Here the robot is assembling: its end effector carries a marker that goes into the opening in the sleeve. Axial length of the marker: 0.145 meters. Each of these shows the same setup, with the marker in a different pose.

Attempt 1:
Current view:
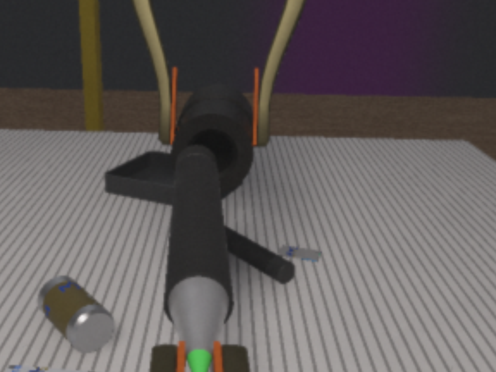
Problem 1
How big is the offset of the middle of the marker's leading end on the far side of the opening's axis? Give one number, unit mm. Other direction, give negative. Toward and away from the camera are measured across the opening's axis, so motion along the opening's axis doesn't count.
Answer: +5.3
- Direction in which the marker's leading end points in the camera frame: [0.01, -0.36, 0.93]

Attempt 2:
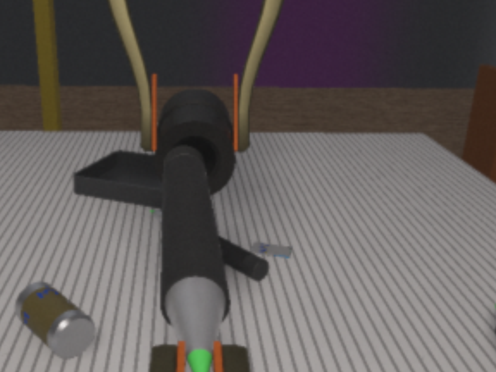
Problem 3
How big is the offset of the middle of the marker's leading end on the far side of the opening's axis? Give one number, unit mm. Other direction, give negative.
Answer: +1.1
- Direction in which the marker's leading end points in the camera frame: [-0.03, -0.36, 0.93]

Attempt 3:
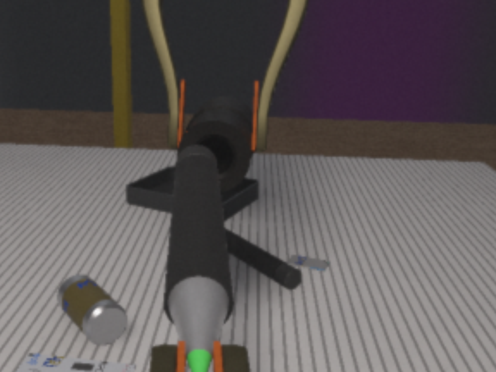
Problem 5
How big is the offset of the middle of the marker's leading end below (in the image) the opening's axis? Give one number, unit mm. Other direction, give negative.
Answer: -3.7
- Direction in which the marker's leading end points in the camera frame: [0.01, -0.36, 0.93]

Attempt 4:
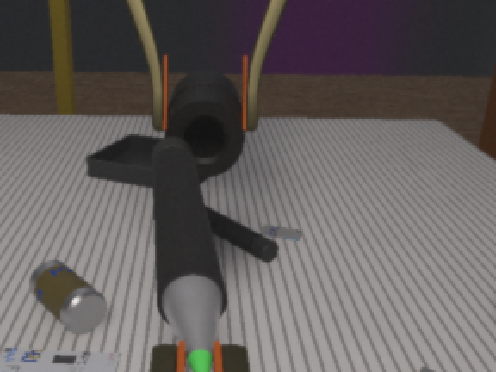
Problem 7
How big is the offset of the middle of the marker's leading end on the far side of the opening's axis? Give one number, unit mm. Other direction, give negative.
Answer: +4.9
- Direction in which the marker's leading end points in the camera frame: [-0.06, -0.39, 0.92]

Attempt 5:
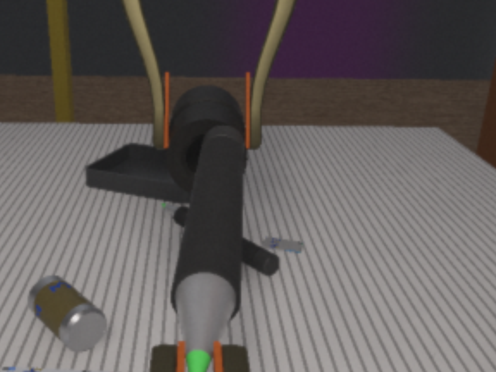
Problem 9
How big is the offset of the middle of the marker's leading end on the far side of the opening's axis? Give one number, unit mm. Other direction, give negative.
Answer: -7.3
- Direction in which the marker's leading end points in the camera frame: [0.10, -0.42, 0.90]
